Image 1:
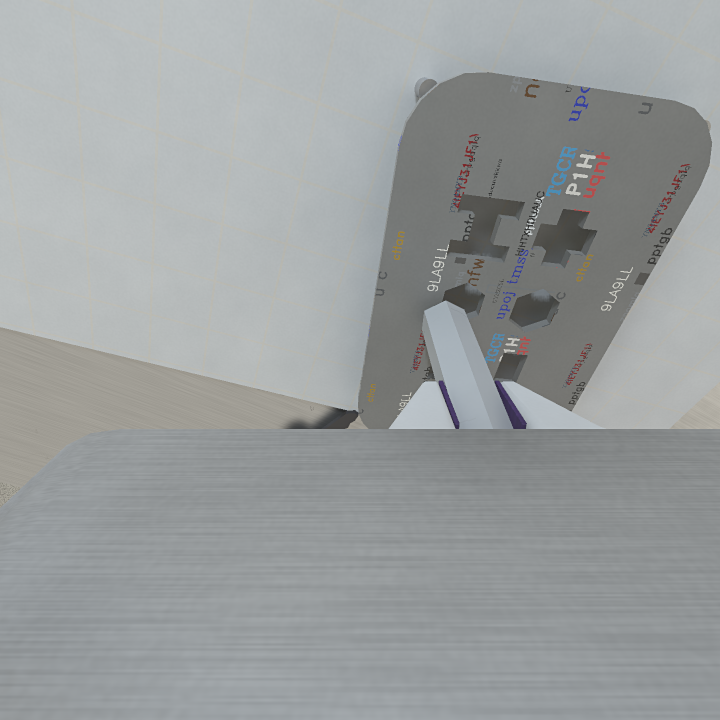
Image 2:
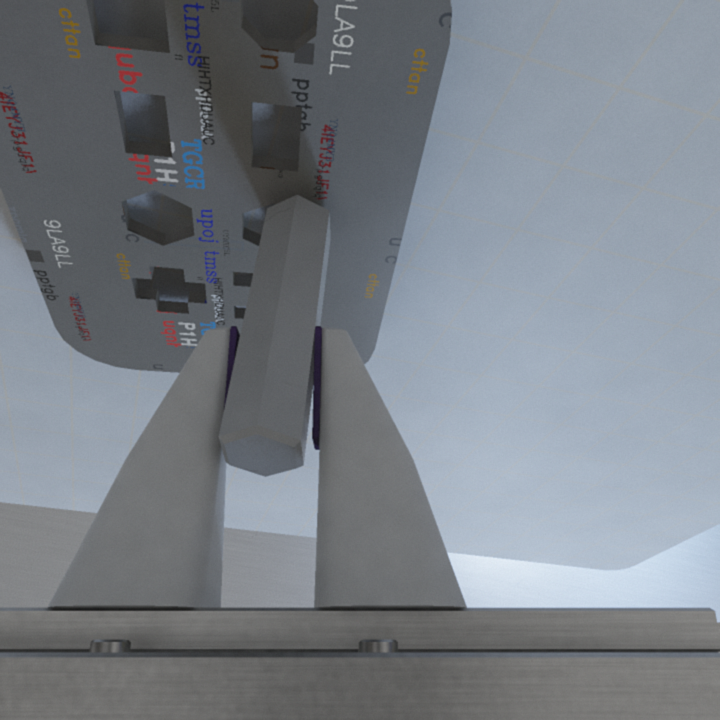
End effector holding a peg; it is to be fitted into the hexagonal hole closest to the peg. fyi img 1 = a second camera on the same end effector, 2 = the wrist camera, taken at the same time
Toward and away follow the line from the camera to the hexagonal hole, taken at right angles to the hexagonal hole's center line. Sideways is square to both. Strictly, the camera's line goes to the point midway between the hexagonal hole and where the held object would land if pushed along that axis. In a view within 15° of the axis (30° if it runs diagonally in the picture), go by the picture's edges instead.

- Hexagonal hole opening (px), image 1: (462, 303)
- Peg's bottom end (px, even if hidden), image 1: (442, 317)
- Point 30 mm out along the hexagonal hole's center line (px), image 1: (484, 358)
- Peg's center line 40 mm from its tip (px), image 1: (473, 411)
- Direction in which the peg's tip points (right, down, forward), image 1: [-0.05, -0.67, 0.74]
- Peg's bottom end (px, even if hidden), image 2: (299, 220)
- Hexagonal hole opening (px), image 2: (272, 229)
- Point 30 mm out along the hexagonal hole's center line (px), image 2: (262, 342)
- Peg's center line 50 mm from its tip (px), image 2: (267, 416)
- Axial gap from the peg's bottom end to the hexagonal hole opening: 1.8 mm
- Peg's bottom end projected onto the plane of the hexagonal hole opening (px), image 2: (300, 214)
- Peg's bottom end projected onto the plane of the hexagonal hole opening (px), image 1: (441, 315)
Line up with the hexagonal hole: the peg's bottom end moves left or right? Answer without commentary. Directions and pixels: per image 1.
Right
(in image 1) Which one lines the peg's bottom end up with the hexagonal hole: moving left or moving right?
Right
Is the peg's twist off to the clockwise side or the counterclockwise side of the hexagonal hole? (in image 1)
counterclockwise
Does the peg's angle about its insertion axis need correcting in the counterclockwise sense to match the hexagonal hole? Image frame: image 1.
No.
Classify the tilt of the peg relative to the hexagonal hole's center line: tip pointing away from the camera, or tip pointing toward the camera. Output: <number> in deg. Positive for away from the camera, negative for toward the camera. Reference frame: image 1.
-6
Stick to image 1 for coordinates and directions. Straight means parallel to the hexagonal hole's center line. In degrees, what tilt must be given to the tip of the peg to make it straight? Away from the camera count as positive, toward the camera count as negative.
+6°
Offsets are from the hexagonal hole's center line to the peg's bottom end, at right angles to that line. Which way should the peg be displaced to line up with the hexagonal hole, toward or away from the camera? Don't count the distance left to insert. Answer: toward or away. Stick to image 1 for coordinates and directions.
toward
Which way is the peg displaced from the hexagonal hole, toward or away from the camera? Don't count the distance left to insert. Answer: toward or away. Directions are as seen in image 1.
away
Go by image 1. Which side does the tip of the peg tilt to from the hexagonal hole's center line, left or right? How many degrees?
0 deg
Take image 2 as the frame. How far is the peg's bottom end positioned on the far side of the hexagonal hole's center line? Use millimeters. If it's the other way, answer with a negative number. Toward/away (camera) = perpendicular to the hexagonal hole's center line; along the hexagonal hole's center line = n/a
-5.1
